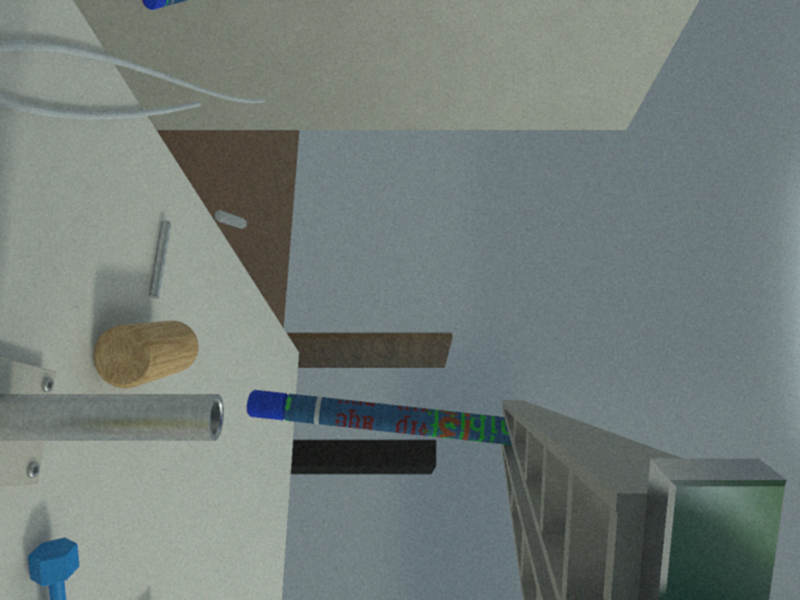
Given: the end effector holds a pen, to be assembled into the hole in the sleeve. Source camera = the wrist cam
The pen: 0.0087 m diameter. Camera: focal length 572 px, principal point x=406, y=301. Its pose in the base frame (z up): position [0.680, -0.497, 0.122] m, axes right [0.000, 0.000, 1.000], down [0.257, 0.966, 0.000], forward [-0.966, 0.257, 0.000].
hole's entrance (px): x=216, y=417
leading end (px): x=249, y=402
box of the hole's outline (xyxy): [210, 400, 221, 434]
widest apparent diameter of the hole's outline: 34 px
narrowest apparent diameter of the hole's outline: 11 px
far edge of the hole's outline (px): x=221, y=416
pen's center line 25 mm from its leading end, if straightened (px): x=328, y=402
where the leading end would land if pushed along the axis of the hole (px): x=220, y=402
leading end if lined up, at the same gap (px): x=246, y=417

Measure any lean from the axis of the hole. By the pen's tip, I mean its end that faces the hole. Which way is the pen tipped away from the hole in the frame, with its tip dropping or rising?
rising

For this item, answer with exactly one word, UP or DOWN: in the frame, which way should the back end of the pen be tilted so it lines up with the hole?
UP

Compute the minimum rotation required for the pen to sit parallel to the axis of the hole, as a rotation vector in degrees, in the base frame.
[6, -1, 0]

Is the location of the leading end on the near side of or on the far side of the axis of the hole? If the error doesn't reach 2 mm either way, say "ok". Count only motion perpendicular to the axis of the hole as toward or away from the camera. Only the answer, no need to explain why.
far side

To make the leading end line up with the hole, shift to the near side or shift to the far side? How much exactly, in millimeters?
3.1 mm to the near side

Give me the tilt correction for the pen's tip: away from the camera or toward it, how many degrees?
Away from the camera, 2°

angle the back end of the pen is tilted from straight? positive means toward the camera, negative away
-2°

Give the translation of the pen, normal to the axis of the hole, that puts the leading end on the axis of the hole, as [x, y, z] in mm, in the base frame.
[4.7, 2.6, 0.0]

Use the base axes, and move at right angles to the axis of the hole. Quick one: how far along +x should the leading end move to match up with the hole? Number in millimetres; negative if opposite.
4.7

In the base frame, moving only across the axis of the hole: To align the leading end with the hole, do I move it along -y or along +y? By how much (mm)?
2.6 mm +y
